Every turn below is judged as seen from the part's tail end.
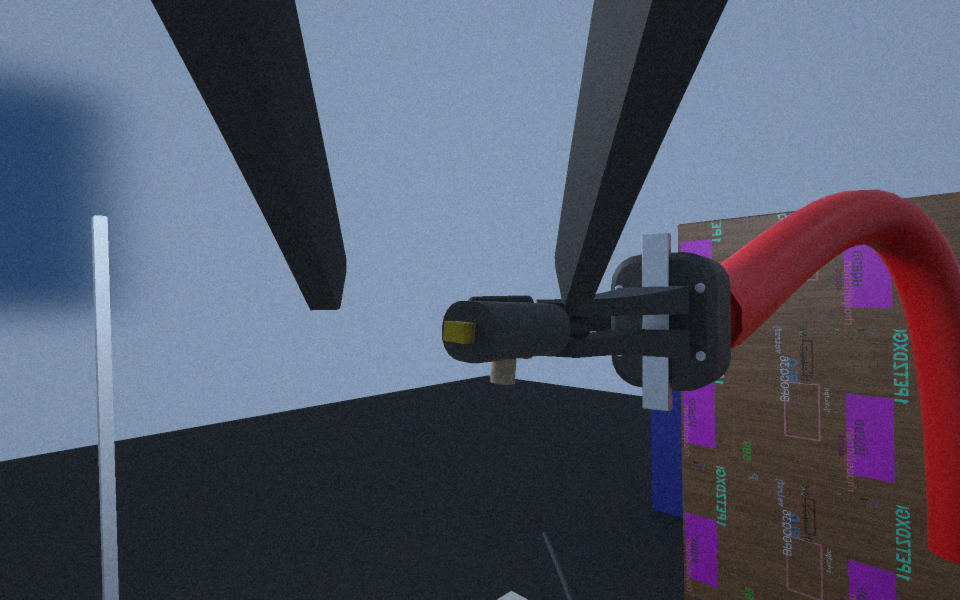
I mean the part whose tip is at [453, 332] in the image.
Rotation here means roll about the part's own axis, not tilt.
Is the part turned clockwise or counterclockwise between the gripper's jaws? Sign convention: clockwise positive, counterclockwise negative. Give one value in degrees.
-5

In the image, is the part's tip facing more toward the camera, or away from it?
Toward
